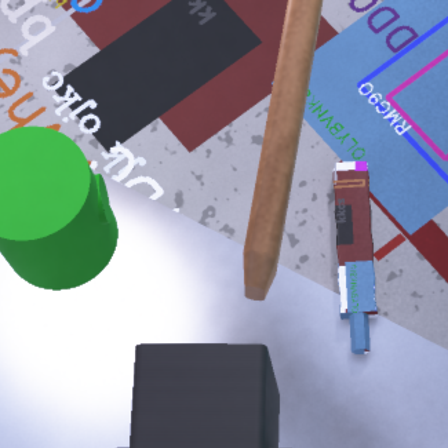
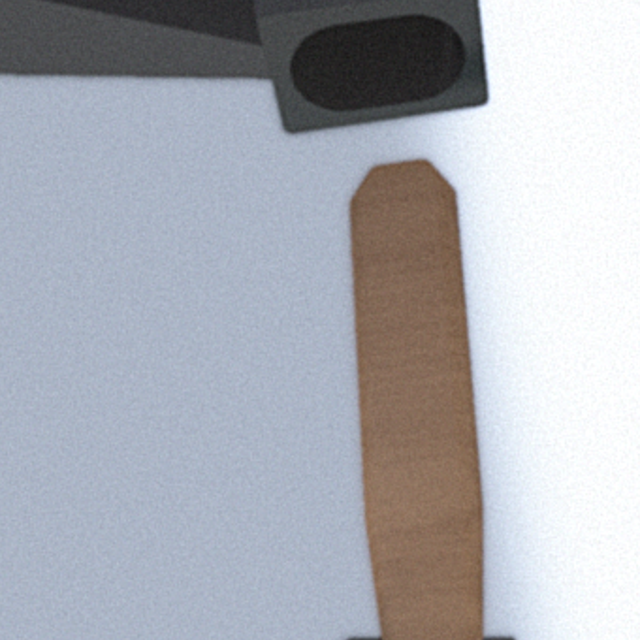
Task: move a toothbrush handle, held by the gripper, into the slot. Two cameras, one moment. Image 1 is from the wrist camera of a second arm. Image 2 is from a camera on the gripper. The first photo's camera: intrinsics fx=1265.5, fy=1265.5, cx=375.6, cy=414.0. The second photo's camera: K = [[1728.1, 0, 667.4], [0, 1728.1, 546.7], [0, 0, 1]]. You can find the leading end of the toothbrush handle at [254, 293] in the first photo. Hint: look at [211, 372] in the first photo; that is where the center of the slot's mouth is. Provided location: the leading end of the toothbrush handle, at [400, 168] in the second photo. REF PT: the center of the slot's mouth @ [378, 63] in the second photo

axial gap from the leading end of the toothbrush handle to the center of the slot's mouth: 10.6 mm
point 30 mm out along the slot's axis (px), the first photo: [220, 154]
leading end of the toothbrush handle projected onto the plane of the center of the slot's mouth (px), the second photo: [388, 101]
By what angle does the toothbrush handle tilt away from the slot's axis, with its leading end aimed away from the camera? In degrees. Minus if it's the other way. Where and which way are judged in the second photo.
-8.5
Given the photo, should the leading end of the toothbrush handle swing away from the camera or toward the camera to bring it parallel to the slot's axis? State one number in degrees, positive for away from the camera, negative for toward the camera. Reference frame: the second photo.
+8.5
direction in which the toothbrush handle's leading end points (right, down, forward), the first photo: [-0.15, 0.97, -0.17]
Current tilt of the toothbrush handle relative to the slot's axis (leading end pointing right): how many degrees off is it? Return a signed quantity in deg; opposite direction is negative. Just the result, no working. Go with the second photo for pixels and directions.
+5.5
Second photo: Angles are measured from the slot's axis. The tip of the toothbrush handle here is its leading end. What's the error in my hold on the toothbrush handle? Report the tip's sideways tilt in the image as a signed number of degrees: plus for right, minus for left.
5.5°
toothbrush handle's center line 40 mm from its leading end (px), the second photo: [423, 509]
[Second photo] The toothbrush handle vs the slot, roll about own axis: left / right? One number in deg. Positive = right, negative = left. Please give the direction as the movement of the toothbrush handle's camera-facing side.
-5.6
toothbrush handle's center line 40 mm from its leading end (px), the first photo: [305, 6]
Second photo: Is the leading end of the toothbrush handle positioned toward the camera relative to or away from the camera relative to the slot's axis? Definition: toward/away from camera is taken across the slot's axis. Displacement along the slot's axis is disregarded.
away
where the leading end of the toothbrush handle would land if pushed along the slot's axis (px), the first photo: [252, 373]
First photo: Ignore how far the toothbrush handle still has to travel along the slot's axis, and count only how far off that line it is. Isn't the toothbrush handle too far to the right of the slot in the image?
Yes
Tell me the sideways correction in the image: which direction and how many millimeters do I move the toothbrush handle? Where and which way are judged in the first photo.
Left, 5.0 mm
